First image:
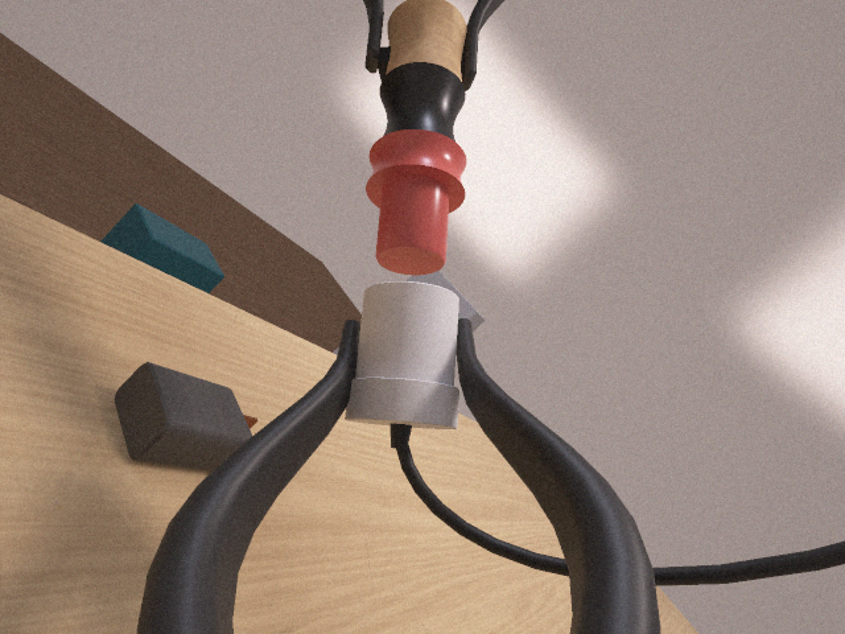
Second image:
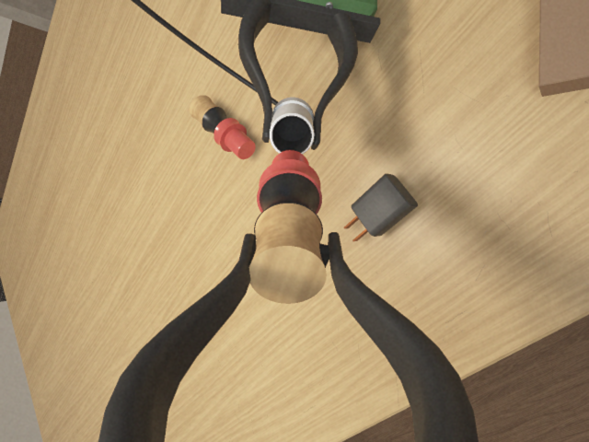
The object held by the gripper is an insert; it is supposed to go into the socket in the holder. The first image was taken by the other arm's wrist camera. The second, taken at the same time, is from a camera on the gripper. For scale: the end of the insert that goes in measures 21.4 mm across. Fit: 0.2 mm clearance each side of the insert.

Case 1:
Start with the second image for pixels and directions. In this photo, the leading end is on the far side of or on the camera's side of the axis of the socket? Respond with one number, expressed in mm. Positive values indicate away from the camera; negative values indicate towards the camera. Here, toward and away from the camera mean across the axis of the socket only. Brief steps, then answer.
The second image: leading end at (290, 167), socket at (291, 135)
The first image: leading end at (410, 261), socket at (411, 296)
Let g be the gap along the axis, d the offset away from the second image's camera, and s the offset to the right in the second image
s ≈ 0.0 mm
In the second image it looks 17.0 mm out along the axis: 0.3 g + 0.95 d = 17.0
In the first image it looks 10.2 mm out along the axis: 0.96 g - 0.29 d + 0.03 s = 10.2
Solving: g = 14.6 mm, d = 13.3 mm
Final answer: 13.3
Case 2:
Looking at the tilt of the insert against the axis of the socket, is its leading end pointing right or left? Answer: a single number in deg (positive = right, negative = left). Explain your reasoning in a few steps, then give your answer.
Leading end at (290, 167)
50 mm back along its center line: (288, 217)
If it were straight, that would be at (288, 210)
The difference has a component of 0.8 px right
At about 2.26 px/mm, that's 0.8 / 2.26 = 0.4 mm
Its back end leans asin(0.4 / 50) = 0° that way
Final answer: 0
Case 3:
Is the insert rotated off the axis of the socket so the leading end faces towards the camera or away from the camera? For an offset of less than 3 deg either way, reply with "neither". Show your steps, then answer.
Leading end at (290, 167)
50 mm back along its center line: (288, 217)
If it were straight, that would be at (288, 210)
The difference has a component of 6.5 px away from the camera
At about 1.97 px/mm, that's 6.5 / 1.97 = 3.3 mm
Its back end leans asin(3.3 / 50) = 4° that way, so its leading end points towards the camera
Final answer: towards
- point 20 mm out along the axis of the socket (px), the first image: (417, 227)
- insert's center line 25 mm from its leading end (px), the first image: (415, 189)
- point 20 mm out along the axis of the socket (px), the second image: (291, 147)
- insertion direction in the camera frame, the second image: [0.02, -0.53, 0.85]
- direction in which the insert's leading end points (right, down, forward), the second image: [0.01, -0.58, 0.81]
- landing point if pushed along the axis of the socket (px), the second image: (290, 158)
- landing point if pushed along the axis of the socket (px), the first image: (406, 308)
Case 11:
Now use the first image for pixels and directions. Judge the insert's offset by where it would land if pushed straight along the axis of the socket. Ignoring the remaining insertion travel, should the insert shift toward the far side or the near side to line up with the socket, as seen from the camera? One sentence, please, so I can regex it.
It should shift toward the near side.
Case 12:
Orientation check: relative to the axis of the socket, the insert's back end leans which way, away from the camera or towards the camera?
away
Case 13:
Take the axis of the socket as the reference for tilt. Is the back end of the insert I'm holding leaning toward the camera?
No.
